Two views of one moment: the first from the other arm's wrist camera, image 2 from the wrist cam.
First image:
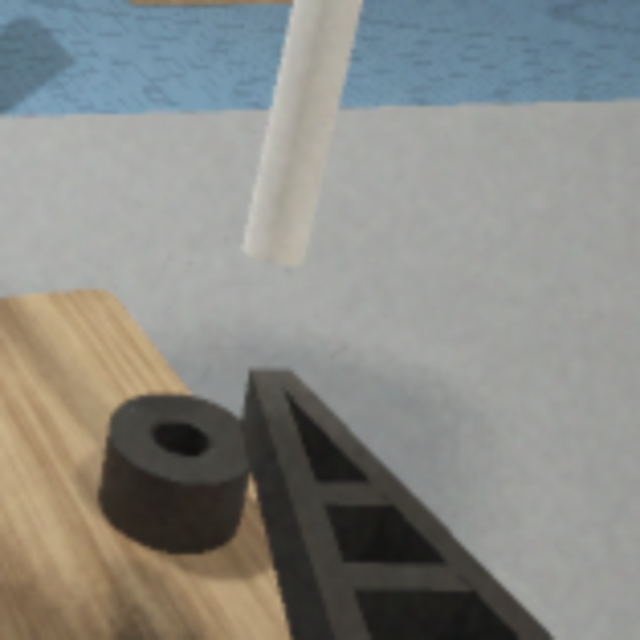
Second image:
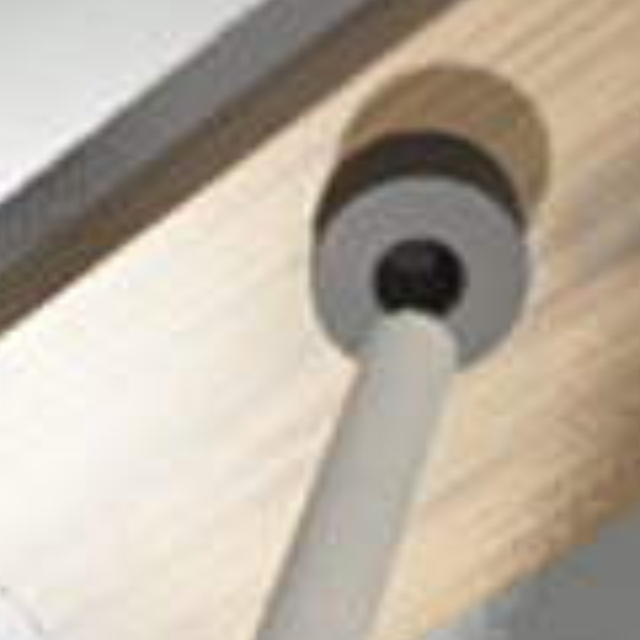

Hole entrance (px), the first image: (182, 435)
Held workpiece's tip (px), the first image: (273, 254)
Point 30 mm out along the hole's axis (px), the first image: (219, 242)
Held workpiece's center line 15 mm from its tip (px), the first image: (298, 137)
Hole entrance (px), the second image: (419, 281)
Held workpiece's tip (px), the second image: (410, 355)
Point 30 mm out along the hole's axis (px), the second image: (426, 432)
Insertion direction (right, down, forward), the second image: [0.12, -0.56, 0.82]
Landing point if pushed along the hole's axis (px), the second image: (404, 215)
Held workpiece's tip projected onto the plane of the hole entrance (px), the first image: (231, 442)

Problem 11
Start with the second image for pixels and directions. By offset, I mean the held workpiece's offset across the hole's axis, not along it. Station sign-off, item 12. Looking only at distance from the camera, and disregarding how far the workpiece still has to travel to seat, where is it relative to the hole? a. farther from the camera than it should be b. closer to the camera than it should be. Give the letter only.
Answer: b

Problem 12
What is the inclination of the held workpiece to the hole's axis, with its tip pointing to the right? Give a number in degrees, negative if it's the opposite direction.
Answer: 10

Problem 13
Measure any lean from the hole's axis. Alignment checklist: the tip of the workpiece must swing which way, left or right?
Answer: left
